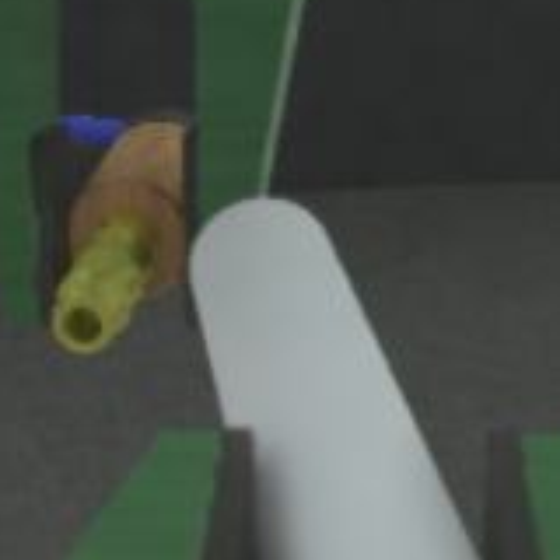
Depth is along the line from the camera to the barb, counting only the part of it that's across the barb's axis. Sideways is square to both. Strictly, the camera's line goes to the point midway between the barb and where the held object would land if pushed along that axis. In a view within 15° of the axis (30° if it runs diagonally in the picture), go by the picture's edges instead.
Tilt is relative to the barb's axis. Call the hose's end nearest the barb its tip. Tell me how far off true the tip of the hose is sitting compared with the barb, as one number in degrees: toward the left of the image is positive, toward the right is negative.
14°
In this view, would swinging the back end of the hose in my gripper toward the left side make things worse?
No
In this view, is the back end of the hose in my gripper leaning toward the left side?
No
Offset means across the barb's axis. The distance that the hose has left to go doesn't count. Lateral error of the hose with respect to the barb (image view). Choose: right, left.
Right
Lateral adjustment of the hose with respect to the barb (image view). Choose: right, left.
Left
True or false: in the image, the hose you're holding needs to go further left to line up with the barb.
True
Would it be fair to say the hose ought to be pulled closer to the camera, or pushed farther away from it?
pushed
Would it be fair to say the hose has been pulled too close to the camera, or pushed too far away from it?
pulled
